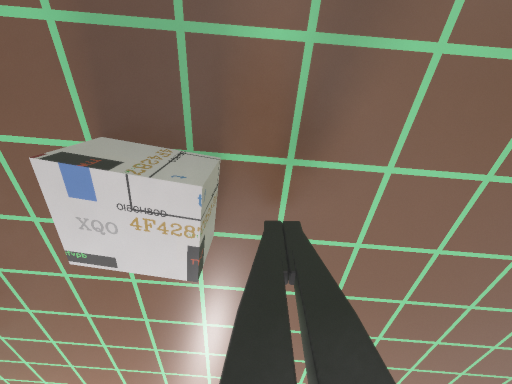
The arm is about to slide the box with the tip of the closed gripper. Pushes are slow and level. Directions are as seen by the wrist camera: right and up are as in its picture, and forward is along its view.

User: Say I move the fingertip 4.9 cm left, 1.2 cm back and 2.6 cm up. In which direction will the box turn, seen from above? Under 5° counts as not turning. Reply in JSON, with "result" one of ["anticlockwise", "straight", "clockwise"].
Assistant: {"result": "anticlockwise"}
